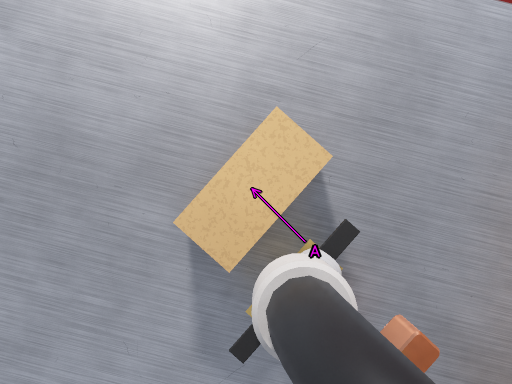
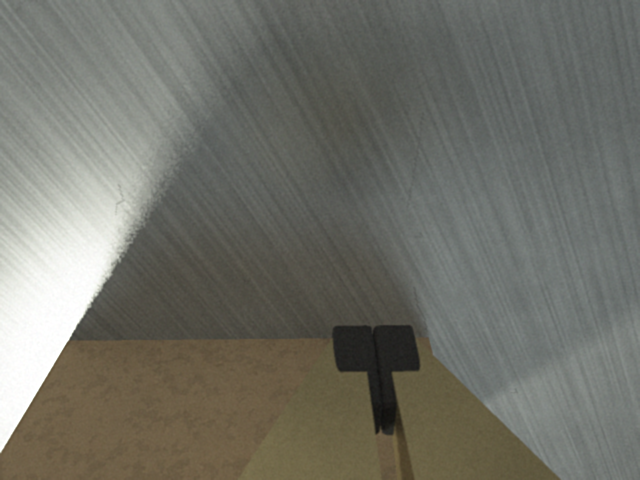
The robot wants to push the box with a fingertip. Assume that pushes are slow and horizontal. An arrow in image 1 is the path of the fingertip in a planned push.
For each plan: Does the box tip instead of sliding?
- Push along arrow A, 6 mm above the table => No.
